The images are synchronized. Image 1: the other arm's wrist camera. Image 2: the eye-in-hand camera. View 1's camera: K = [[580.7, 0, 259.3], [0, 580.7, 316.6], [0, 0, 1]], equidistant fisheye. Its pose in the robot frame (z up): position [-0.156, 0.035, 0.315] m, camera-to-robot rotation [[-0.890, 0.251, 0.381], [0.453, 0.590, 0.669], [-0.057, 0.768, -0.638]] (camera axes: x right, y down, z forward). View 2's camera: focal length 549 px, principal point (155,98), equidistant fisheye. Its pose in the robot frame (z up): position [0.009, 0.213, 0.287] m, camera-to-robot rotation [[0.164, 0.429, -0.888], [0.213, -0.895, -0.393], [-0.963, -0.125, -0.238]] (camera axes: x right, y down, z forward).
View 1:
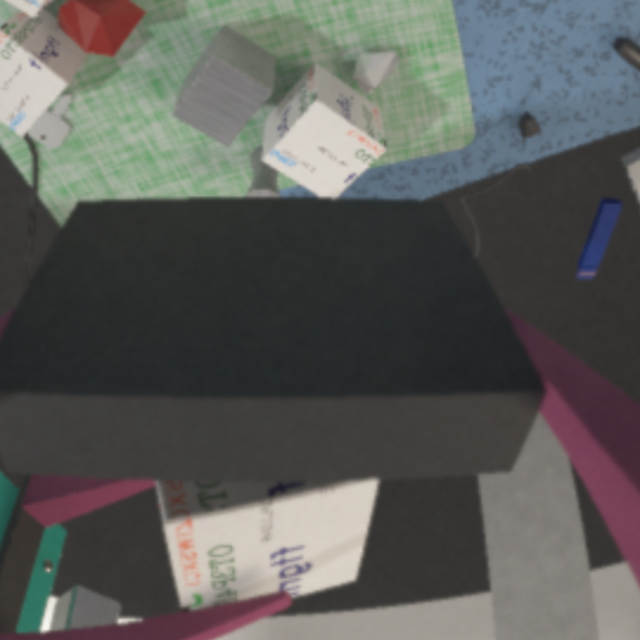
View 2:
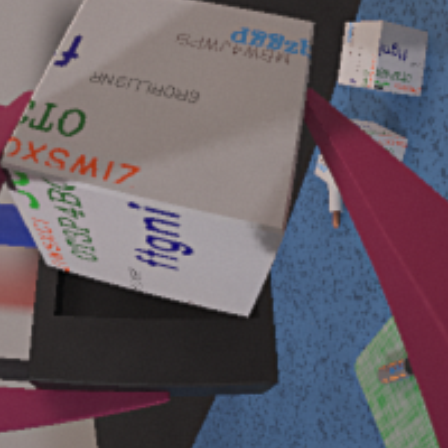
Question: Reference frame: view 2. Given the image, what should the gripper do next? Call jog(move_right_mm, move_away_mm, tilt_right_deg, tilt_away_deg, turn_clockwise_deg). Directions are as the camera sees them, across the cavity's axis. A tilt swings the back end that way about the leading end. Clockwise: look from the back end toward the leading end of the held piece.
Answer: jog(-3.2, 5.3, 3, 0, -15)
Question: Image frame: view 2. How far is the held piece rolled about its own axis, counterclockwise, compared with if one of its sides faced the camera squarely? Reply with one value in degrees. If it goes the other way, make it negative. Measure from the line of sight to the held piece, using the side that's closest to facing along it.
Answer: -15
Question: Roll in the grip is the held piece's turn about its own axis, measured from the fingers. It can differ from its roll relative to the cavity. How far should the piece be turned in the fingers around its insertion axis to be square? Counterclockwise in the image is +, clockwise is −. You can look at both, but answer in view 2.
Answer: 15°
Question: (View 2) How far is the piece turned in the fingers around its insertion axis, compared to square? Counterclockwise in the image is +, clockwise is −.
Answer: -15°
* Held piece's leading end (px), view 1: (247,425)
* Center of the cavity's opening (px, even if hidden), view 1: (272,352)
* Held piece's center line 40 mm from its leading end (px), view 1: (249,525)
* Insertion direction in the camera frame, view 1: [0.00, -0.80, -0.60]
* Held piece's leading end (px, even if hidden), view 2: (172,204)
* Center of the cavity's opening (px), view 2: (157,227)
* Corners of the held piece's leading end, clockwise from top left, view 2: (112,113), (278,148), (245,313), (51,263)
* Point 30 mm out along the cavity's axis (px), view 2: (161,173)
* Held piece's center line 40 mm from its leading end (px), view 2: (172,101)
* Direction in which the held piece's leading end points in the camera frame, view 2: [0.02, 0.63, 0.78]
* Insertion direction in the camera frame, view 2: [-0.03, 0.63, 0.78]
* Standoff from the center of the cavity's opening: 0.0247 m
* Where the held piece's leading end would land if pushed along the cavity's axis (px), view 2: (167,244)
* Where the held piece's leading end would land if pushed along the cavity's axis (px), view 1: (245,344)
